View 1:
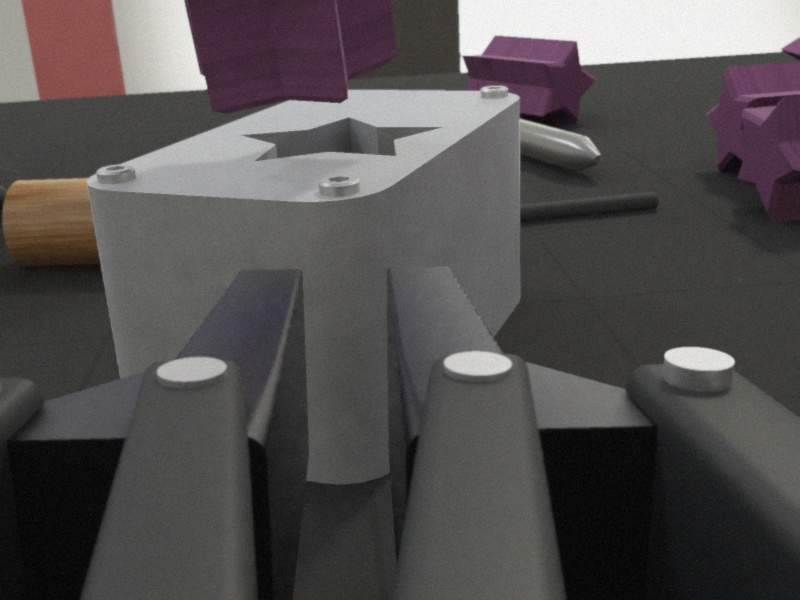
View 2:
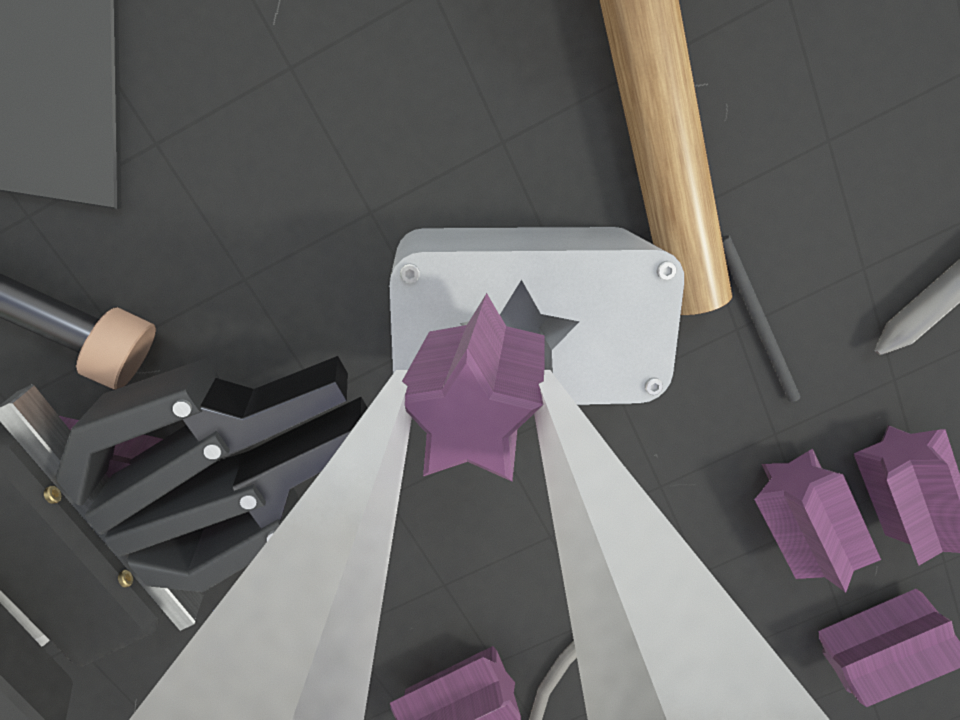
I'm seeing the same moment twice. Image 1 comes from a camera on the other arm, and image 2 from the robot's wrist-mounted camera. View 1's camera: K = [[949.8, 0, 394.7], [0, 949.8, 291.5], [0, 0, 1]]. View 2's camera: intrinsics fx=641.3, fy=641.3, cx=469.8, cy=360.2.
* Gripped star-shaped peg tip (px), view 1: (294, 83)
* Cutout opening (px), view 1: (336, 138)
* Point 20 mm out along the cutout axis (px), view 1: (327, 6)
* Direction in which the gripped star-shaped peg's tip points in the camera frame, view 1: [0.11, 0.86, 0.50]
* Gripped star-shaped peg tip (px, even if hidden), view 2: (486, 349)
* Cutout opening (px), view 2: (519, 341)
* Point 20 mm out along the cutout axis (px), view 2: (530, 366)
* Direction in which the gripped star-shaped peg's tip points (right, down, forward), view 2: [0.11, -0.35, 0.93]
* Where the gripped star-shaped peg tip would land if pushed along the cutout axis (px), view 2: (483, 337)
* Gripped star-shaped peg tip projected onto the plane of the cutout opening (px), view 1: (300, 152)
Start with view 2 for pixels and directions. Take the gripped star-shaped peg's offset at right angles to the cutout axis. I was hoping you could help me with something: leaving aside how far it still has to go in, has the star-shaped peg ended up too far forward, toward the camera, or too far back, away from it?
forward
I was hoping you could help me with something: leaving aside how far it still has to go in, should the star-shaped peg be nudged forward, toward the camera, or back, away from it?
back
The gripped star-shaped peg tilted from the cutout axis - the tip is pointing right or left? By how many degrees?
Right, 10°
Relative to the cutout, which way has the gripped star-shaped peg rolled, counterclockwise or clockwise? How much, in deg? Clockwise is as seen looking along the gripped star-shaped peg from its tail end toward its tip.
0°
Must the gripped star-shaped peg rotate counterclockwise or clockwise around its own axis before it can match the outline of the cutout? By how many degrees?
0°
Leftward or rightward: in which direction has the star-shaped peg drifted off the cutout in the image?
Leftward
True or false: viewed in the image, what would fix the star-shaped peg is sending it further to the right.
True
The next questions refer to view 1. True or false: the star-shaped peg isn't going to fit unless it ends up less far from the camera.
False
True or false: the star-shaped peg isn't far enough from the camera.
True
